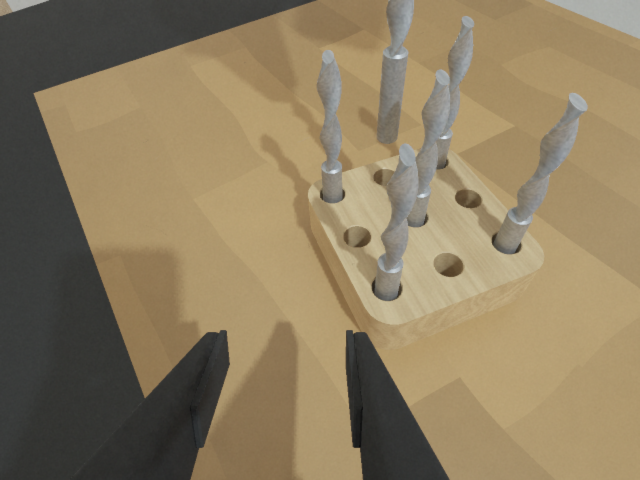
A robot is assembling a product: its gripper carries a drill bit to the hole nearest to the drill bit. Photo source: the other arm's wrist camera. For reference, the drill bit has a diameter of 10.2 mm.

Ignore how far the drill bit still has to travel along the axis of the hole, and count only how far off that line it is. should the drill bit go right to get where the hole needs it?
yes
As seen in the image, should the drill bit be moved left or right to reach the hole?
Right
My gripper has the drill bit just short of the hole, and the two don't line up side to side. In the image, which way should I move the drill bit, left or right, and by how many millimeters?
Right, 1.4 mm
